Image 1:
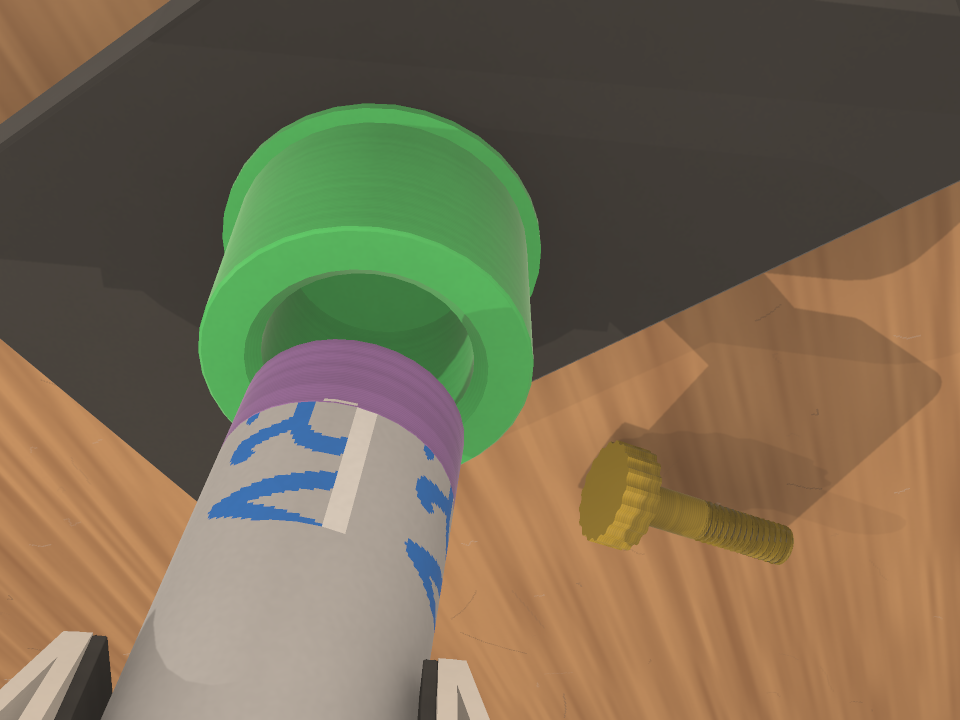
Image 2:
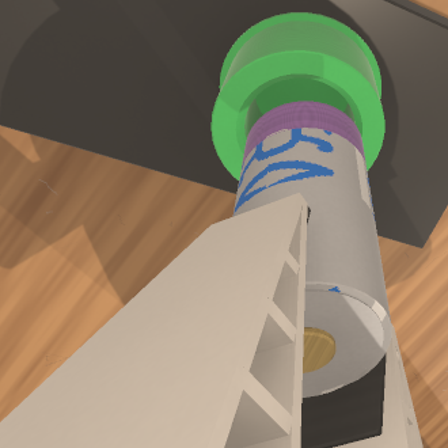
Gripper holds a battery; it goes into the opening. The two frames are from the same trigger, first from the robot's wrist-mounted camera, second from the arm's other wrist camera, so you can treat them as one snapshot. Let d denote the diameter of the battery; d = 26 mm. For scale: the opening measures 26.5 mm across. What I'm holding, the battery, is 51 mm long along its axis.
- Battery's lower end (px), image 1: [354, 427]
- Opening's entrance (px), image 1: [366, 369]
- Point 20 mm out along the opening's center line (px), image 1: [350, 489]
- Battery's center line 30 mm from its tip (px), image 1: [292, 638]
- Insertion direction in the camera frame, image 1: [0.00, -0.64, 0.77]
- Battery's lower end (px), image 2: [305, 149]
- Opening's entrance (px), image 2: [300, 131]
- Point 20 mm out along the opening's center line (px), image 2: [298, 175]
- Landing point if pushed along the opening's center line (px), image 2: [306, 131]
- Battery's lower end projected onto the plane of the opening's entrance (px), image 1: [361, 376]
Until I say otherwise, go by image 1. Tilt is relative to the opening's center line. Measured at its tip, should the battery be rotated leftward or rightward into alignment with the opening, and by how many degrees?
Leftward, 6°
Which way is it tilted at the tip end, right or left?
right
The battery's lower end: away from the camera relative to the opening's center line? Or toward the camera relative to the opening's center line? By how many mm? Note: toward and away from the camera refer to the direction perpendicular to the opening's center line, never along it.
Away, 1.2 mm
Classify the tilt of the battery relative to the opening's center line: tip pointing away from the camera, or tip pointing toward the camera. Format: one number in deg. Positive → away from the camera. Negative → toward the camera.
2
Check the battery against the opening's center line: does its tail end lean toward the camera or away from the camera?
Toward
